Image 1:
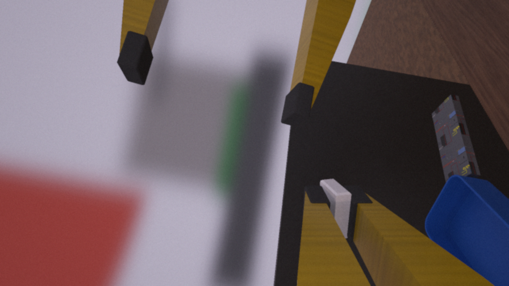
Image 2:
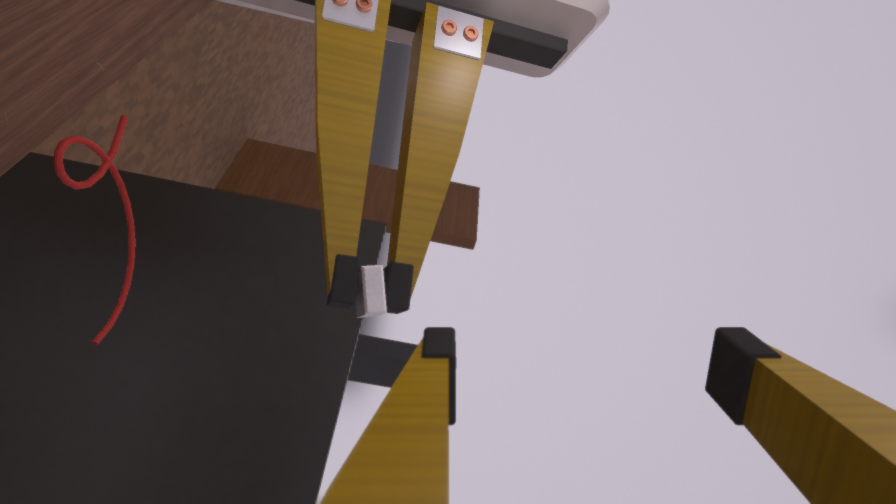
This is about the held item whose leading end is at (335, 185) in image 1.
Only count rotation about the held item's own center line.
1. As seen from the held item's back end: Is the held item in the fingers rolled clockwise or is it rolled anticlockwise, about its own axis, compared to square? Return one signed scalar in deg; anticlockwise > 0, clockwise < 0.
-11.8
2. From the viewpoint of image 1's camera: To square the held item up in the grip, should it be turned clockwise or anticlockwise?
Clockwise
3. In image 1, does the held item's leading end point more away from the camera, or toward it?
Toward
